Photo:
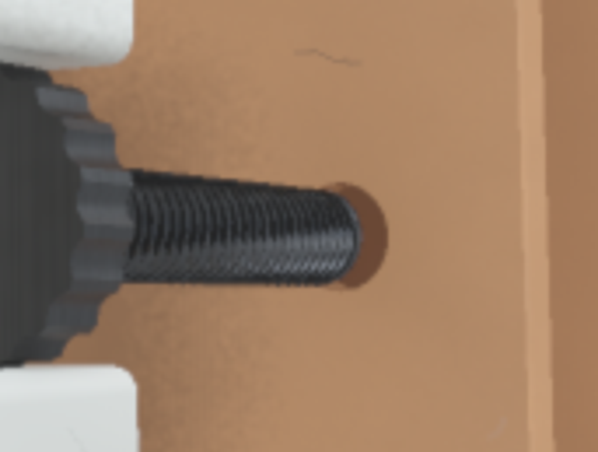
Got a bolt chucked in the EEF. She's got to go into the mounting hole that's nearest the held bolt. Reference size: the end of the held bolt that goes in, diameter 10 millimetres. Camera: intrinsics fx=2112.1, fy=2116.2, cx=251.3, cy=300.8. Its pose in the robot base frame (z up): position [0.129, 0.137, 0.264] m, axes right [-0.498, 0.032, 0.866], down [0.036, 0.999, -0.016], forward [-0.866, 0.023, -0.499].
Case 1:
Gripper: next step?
Swing the bolt's rear end 2.3 degrees down in the image, pivoting on its leading end. Then push it straight in.
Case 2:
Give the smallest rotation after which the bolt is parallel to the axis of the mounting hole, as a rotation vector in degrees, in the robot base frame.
[0, 0, 2]
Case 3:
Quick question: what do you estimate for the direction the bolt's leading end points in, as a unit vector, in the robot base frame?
[-1.00, 0.04, 0.00]
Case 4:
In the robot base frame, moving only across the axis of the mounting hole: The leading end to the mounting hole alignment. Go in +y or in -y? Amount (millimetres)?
0 mm
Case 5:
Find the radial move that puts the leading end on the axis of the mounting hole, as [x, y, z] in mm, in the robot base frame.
[0.0, 0.0, 0.2]
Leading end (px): (320, 237)
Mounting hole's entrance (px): (339, 237)
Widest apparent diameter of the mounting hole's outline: 109 px
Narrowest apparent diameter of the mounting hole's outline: 96 px
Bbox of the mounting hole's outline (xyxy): [292, 182, 388, 291]
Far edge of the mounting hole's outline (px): (291, 238)
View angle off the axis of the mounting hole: 27.5 degrees
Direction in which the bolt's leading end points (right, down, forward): [0.50, 0.00, 0.87]
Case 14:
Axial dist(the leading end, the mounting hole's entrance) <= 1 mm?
No
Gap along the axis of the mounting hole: 4 mm
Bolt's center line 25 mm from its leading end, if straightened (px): (190, 240)
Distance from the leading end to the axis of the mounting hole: 0 mm
